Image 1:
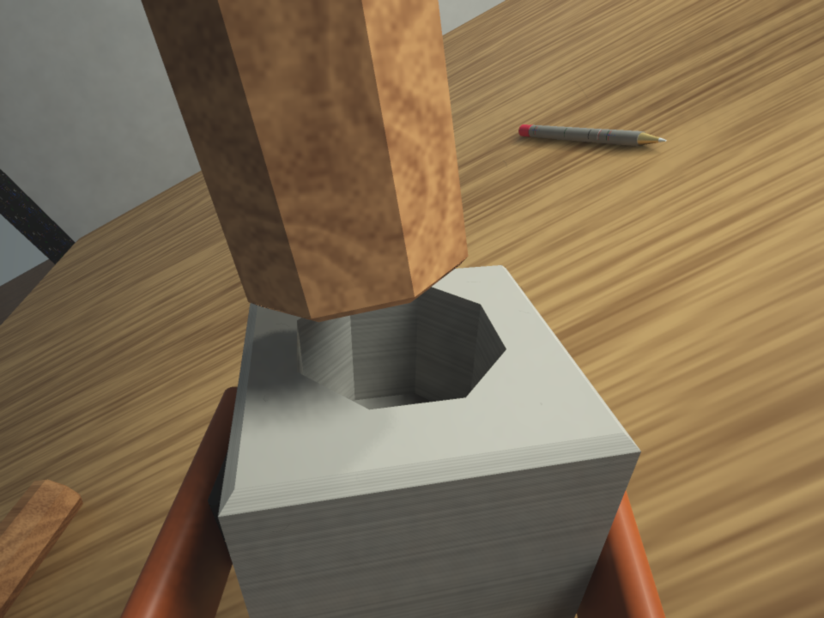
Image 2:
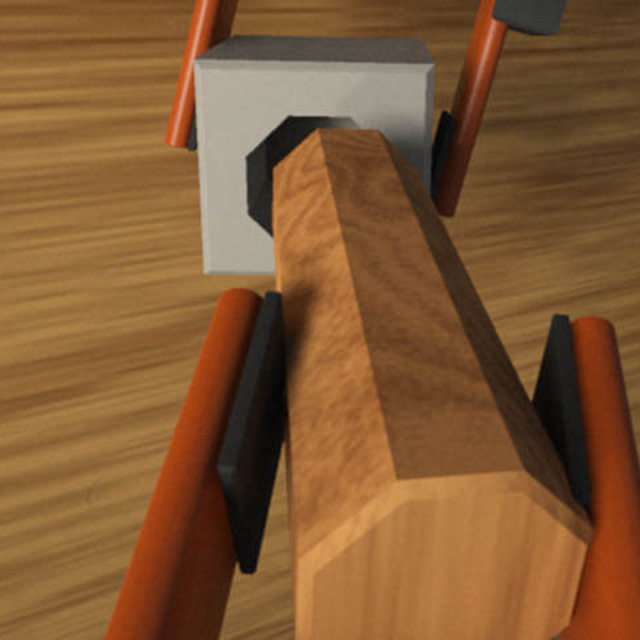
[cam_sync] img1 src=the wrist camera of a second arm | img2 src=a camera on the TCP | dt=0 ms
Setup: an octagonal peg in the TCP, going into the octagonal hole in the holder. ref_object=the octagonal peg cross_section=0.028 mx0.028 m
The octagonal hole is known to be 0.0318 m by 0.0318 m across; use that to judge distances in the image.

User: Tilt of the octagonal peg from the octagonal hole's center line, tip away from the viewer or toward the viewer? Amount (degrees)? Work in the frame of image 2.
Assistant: Toward, 5 degrees

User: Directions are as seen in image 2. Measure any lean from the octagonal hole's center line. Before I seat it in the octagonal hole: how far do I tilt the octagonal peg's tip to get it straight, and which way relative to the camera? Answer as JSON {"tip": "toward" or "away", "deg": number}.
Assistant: {"tip": "away", "deg": 5}

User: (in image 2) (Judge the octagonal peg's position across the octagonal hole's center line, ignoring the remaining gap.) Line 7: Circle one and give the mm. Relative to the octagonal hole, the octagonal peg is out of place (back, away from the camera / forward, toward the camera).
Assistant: Forward, toward the camera, 4.6 mm

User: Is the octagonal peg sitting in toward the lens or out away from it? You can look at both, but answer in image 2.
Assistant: in

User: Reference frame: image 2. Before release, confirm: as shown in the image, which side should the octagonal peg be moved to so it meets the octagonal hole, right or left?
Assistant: Left

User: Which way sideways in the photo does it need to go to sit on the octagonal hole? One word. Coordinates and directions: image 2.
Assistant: left

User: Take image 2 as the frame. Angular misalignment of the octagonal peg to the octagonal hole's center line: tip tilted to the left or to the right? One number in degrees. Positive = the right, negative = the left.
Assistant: -11

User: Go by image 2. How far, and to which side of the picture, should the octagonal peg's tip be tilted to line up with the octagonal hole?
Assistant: 11° to the right

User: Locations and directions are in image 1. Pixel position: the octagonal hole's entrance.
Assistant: [398, 334]

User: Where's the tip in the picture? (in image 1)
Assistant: [359, 270]

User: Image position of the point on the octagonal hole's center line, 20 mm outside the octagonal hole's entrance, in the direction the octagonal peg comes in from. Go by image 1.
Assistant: [399, 217]

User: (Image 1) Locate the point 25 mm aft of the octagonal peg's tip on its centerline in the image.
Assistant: [313, 70]

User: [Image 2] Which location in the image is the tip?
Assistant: [344, 192]

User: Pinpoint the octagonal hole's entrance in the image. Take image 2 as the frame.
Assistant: [319, 187]

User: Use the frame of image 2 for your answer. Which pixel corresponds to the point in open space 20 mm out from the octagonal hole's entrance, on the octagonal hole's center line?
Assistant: [310, 218]

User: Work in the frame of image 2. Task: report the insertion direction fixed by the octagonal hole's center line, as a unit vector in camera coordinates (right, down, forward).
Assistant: [-0.02, -0.26, 0.96]

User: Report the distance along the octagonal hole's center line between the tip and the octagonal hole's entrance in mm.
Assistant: 14.0 mm

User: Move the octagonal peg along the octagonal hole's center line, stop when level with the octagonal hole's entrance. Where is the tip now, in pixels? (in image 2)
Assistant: [347, 172]

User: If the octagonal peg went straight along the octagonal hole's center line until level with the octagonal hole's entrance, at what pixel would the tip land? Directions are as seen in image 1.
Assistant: [362, 351]

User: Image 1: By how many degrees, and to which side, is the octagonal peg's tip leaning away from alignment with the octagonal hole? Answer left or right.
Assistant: 10 degrees, right

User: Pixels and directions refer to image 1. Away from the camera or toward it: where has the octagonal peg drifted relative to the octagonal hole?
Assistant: Toward it
